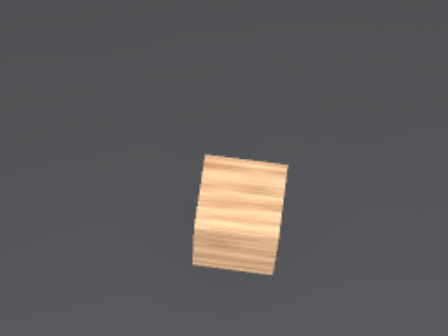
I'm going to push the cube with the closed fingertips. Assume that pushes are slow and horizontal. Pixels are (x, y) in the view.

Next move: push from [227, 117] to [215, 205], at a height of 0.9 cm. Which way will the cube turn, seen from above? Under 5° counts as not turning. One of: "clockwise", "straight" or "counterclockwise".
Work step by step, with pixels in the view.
In the view, it goes mostly down.
The center of mass is at [239, 215]. Projected to the push's height, it's at [238, 224].
The push's line passes left of the center of mass.
Pushing down, left of the center of mass, turns it counterclockwise.
Answer: counterclockwise
